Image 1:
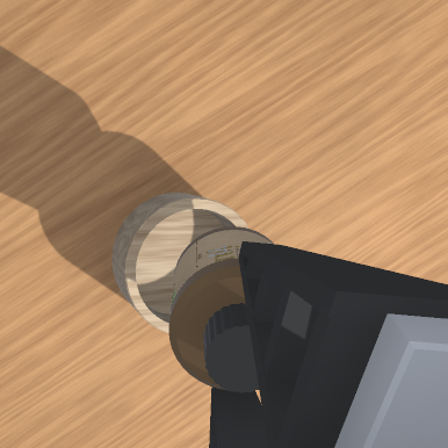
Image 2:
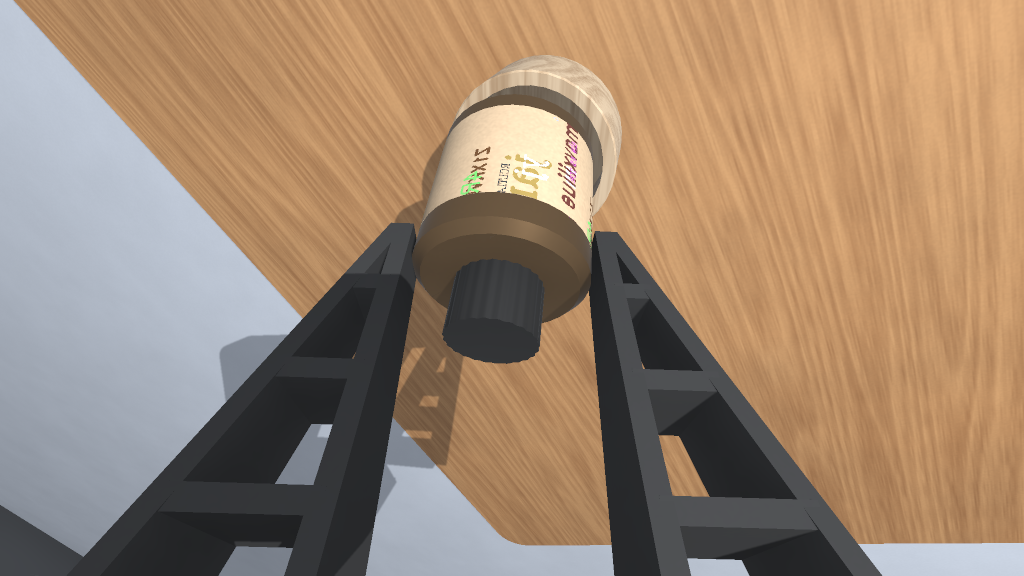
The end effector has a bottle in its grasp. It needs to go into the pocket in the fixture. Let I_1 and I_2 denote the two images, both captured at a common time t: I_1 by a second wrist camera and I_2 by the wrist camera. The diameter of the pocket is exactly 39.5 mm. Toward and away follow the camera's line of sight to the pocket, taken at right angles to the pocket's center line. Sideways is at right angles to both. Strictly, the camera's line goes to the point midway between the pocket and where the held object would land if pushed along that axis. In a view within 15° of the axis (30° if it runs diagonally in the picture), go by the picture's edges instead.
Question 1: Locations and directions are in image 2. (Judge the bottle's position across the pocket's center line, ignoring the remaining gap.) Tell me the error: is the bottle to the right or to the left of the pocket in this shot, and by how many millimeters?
To the right, 1 millimeter
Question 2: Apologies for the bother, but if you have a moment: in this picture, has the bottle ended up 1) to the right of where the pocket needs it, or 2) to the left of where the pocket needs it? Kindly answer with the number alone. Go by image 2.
1
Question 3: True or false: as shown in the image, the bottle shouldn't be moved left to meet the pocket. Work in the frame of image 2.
False
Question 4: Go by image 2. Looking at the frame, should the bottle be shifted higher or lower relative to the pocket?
Lower
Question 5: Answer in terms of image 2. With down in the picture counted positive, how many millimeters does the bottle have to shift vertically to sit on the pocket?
7 mm
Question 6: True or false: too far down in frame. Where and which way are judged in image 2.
False
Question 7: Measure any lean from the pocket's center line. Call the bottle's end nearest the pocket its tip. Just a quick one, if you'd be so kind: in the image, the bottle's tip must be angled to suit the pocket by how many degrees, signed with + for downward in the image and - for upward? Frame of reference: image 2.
+19.6°
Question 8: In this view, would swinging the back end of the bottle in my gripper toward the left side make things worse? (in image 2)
No
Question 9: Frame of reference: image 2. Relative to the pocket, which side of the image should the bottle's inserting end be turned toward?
Right
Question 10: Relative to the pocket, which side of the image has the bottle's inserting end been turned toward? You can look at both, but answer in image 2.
Left
